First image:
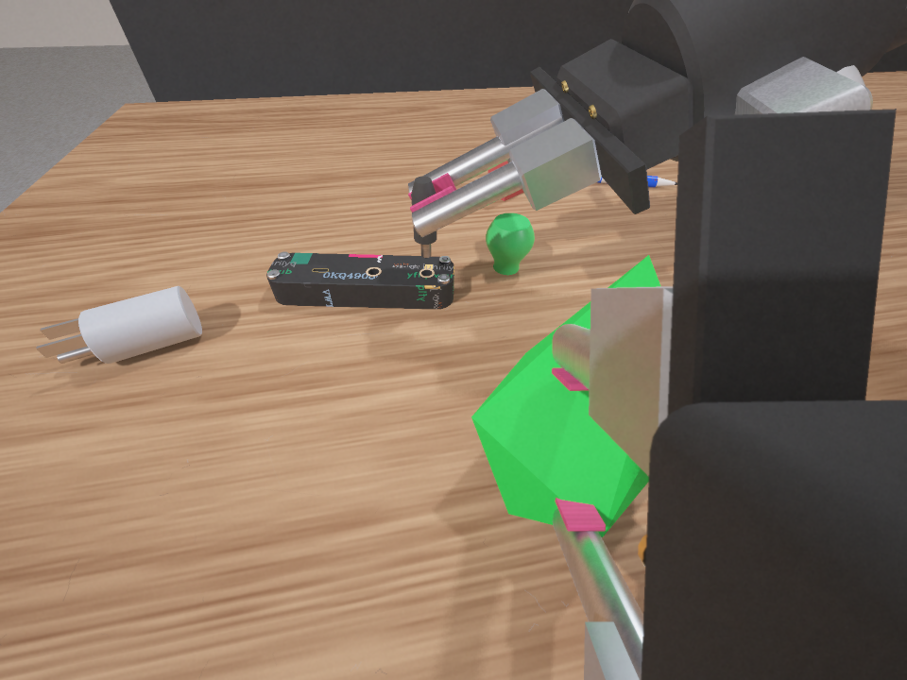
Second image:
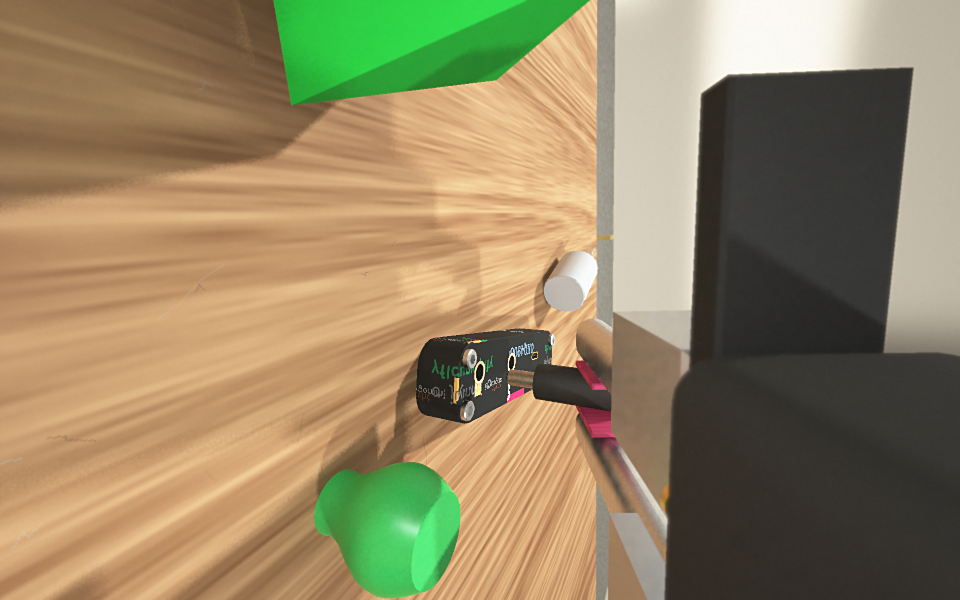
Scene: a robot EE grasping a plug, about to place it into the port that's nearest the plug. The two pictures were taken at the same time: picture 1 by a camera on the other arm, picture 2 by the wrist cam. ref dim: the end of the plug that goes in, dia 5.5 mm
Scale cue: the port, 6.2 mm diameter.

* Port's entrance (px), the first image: (426, 273)
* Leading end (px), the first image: (426, 256)
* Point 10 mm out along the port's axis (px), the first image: (426, 258)
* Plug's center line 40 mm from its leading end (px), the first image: (423, 184)
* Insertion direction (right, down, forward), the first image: [-0.01, 0.69, 0.72]
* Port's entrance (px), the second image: (479, 372)
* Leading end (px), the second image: (508, 376)
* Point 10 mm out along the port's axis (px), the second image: (505, 376)
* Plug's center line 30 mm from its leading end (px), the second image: (596, 389)
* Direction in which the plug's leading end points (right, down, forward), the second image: [-0.89, -0.04, 0.46]
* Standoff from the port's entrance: 11 mm
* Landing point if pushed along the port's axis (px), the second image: (479, 372)
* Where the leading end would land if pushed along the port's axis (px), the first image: (427, 273)

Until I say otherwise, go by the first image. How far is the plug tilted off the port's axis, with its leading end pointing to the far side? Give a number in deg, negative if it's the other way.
0.0

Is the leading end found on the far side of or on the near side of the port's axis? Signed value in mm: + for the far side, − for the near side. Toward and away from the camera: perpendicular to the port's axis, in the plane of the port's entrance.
0

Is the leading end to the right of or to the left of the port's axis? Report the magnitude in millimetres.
0 mm

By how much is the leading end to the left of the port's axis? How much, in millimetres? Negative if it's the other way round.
0
